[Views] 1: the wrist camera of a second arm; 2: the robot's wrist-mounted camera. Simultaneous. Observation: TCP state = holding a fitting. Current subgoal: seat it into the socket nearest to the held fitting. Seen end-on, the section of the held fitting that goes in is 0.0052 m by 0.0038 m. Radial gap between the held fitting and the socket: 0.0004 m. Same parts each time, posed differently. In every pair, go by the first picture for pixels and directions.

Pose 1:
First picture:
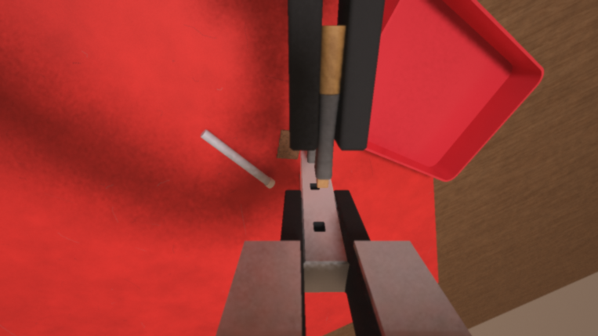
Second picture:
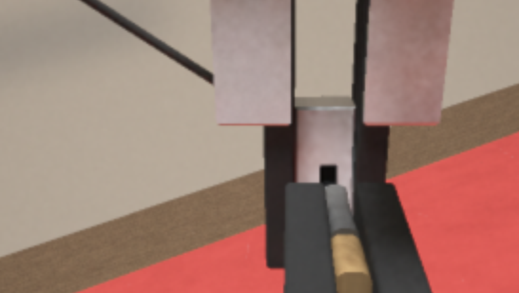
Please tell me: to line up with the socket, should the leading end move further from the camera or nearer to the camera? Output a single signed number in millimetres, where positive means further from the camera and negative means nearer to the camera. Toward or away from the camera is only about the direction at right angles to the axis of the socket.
0.0
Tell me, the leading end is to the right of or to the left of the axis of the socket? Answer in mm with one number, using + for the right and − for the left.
0.0
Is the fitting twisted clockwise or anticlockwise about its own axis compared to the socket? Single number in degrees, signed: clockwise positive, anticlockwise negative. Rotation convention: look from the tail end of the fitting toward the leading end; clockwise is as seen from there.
0
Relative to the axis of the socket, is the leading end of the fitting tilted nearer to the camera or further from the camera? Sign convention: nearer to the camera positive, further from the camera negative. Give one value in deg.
0

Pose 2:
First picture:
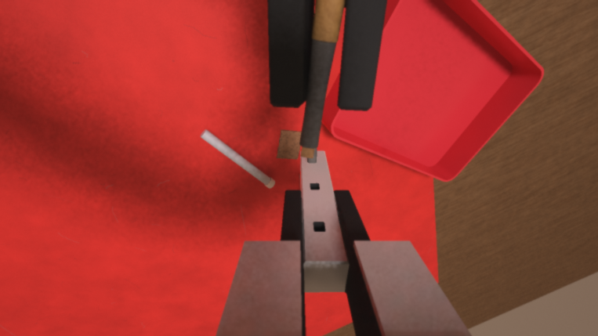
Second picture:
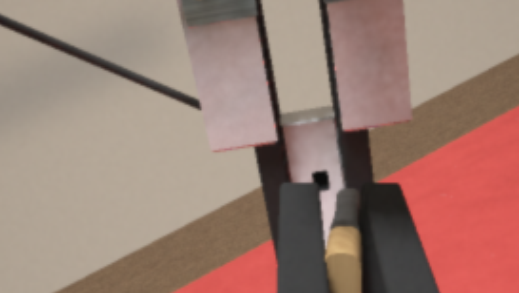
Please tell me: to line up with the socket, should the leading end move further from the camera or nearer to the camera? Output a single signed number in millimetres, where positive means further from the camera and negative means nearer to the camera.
+3.8
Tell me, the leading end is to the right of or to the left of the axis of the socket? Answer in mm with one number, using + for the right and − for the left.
-5.2
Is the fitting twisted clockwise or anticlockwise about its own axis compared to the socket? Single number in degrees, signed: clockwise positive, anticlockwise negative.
+6
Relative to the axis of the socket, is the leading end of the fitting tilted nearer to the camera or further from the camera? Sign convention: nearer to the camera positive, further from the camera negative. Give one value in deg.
-6

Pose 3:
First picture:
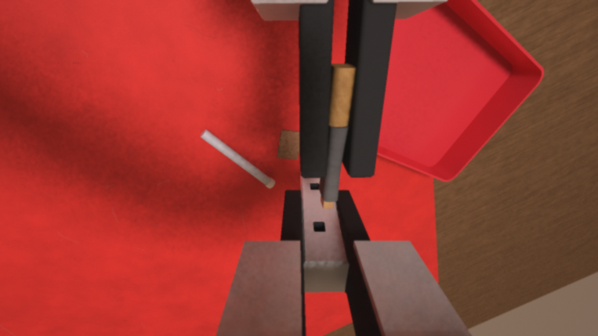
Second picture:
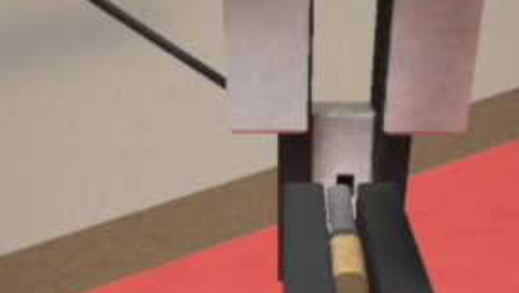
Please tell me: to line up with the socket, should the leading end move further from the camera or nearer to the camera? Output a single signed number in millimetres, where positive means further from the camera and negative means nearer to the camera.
-0.3
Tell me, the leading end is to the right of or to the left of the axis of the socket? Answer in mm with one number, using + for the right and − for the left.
+2.1
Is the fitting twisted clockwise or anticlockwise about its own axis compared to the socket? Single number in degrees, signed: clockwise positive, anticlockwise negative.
-7
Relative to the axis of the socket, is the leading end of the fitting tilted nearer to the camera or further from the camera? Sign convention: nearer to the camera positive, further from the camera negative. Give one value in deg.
0

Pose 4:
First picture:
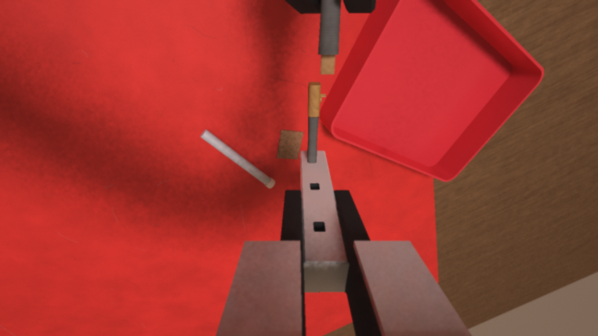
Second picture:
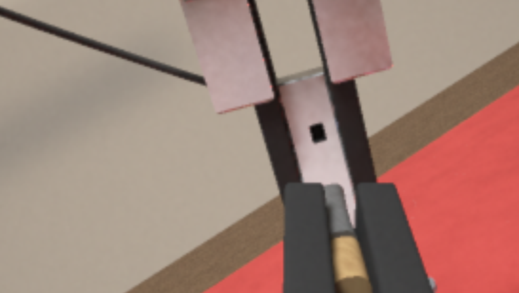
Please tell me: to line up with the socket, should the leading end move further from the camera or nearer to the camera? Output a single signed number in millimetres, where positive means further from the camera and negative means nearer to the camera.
-3.7
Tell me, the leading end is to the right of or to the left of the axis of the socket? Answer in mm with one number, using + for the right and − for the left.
-0.6
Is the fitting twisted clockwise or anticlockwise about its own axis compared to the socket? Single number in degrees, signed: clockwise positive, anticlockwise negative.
+7
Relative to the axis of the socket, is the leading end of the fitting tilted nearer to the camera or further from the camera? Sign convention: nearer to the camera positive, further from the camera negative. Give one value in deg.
+2

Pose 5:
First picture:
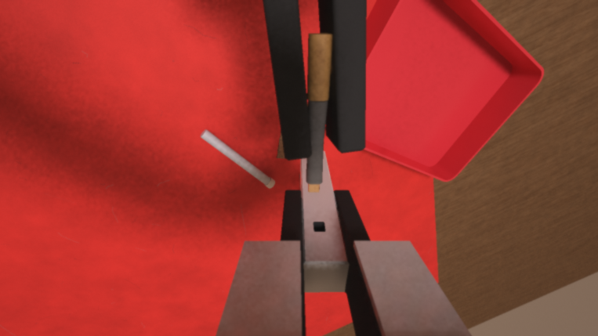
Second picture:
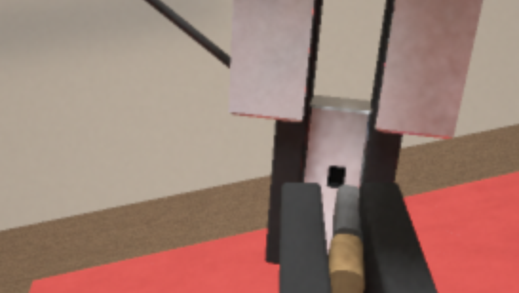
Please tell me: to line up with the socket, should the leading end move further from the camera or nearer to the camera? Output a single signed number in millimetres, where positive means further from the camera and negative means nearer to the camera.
+0.4
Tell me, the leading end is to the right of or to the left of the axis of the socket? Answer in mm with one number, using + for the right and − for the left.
-2.9
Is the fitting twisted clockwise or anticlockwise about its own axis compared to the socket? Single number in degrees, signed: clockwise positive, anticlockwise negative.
+2
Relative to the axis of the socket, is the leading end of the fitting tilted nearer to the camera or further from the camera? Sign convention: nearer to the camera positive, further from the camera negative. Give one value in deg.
0
